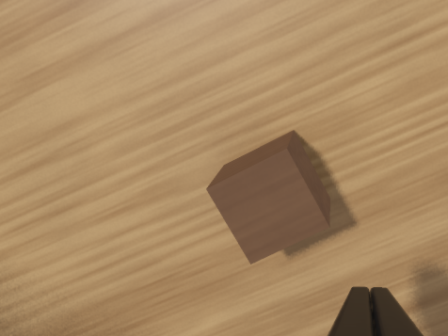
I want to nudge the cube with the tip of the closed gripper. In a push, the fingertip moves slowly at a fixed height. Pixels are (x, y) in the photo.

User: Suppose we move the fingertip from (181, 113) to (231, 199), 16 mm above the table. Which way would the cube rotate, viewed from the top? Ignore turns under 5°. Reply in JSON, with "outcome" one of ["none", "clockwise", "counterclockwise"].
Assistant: {"outcome": "counterclockwise"}
